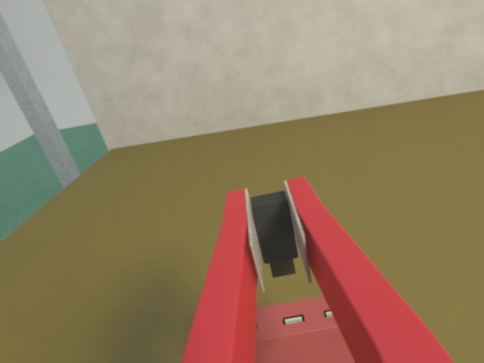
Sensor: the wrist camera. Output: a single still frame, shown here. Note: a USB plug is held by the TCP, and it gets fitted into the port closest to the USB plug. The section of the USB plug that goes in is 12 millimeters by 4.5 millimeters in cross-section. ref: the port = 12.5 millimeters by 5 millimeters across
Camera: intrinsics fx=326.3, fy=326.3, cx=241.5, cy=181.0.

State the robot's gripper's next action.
It's lined up and straight, so push it straight in.

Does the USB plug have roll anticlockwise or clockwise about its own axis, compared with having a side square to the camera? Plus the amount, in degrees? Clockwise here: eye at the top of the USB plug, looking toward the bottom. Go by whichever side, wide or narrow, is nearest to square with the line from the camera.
0°

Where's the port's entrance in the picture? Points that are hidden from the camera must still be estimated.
(293, 319)

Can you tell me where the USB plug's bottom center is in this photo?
(283, 273)

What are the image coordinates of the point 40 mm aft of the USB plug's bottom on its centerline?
(270, 209)

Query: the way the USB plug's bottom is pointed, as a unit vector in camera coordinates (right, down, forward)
[0.21, 0.86, 0.46]

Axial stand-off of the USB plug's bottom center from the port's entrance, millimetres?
35.9 mm

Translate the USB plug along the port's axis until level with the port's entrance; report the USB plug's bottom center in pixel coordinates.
(293, 319)

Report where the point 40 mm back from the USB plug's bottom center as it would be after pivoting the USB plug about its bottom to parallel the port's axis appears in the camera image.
(270, 209)
